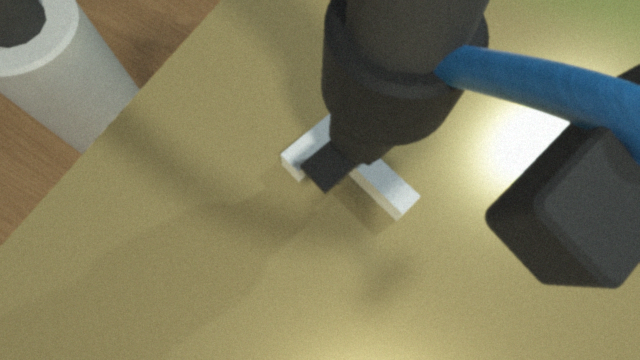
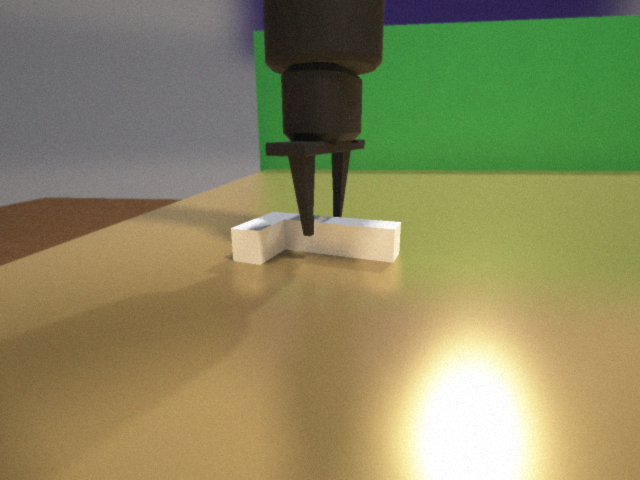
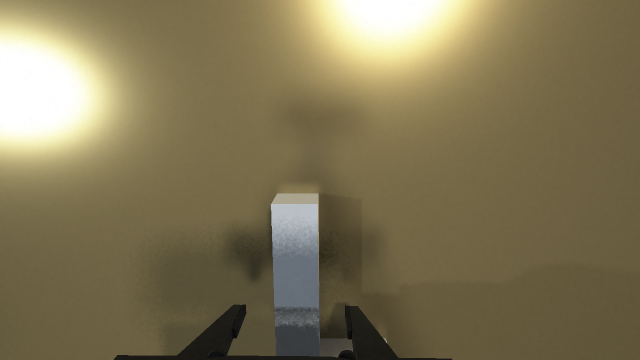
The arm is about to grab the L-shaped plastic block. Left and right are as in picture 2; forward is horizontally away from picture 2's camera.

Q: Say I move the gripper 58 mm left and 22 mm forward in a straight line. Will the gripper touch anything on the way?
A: Yes
